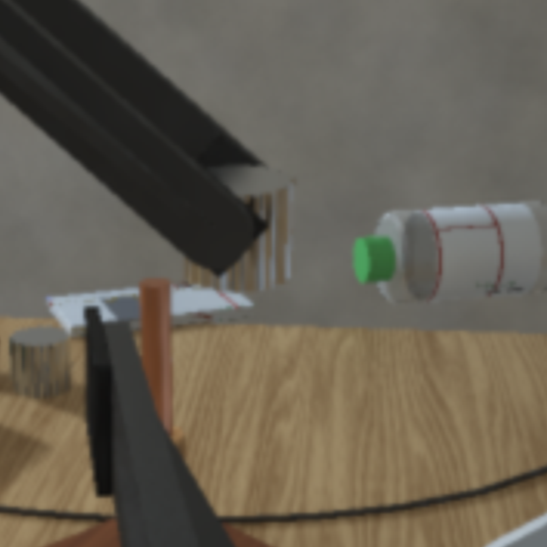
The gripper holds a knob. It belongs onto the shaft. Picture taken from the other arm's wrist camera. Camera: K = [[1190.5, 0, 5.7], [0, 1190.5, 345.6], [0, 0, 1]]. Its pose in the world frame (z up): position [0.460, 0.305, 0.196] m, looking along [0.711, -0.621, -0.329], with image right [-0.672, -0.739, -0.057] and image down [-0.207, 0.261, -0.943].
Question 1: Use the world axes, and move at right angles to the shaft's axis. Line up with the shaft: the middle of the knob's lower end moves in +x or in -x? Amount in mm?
+x, 16.0 mm
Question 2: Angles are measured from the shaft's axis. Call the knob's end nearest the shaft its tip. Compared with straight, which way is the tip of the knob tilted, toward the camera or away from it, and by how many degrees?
Away from the camera, 5°
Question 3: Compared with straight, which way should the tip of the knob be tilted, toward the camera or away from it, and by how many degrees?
Toward the camera, 5°
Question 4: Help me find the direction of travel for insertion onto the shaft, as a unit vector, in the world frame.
[0.00, 0.00, -1.00]
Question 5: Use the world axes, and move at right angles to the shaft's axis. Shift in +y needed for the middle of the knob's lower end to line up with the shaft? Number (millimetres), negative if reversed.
8.7
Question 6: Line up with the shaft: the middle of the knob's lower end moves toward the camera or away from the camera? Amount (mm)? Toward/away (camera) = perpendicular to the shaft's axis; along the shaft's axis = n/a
Unclear from this view: somewhere between 1.0 mm away and 12.0 mm away. A closer look or another angle would help.
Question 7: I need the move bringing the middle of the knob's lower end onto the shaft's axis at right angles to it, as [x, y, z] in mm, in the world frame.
[16.0, 8.7, 0.0]
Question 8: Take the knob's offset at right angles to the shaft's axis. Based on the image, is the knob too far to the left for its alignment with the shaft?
No
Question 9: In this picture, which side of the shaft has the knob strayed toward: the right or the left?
It has strayed toward the right.
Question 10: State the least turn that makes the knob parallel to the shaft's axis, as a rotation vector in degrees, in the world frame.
[4, 3, 0]
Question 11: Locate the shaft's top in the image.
(155, 282)
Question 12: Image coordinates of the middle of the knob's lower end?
(236, 273)
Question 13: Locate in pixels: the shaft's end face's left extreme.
(139, 282)
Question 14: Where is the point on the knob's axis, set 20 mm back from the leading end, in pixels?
(237, 185)
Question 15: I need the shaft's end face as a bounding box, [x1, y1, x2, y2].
[139, 277, 171, 286]
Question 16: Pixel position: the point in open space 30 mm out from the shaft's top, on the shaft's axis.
(153, 150)
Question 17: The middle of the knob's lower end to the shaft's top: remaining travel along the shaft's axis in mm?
2.8 mm
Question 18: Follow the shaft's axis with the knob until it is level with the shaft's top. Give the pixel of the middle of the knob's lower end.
(236, 285)
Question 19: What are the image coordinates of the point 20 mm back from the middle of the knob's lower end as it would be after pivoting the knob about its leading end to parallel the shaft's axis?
(237, 183)
